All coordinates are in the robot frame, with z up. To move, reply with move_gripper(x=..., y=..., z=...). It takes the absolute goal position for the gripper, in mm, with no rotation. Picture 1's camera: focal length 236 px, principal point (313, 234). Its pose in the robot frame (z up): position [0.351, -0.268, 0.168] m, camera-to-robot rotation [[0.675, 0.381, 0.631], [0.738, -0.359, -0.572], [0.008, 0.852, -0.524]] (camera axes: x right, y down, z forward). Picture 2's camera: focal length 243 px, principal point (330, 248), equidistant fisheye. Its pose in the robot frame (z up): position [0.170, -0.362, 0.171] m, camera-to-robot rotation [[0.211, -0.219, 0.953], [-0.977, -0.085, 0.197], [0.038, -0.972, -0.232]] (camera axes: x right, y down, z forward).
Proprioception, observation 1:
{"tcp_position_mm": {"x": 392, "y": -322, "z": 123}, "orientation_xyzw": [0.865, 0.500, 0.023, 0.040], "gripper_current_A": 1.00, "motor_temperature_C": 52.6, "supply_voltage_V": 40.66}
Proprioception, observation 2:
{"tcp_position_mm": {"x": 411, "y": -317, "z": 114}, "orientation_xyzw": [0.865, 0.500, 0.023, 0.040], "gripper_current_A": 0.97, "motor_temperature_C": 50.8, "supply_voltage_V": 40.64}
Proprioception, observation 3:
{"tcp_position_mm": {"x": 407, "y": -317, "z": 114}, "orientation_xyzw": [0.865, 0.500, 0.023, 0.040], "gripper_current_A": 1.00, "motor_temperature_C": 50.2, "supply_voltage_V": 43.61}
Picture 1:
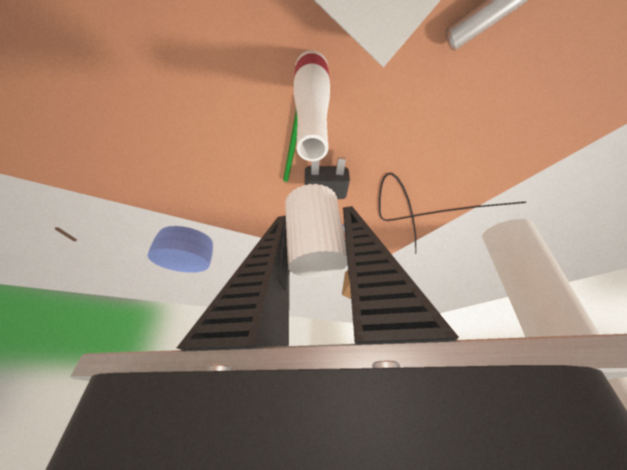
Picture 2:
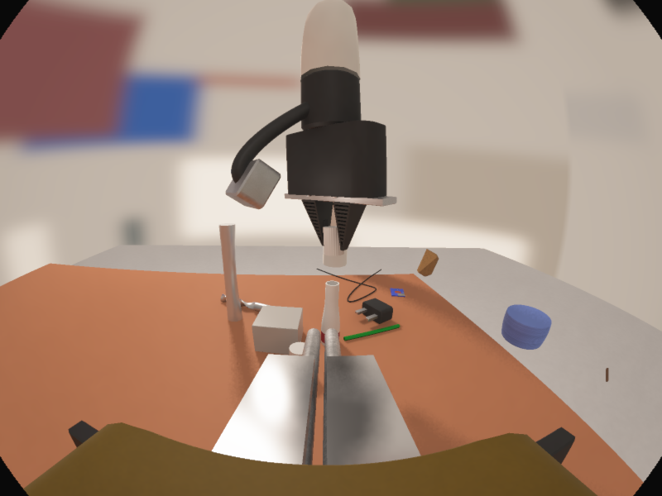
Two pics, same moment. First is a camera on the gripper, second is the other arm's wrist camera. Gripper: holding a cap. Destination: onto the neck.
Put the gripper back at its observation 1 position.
move_gripper(x=392, y=-322, z=123)
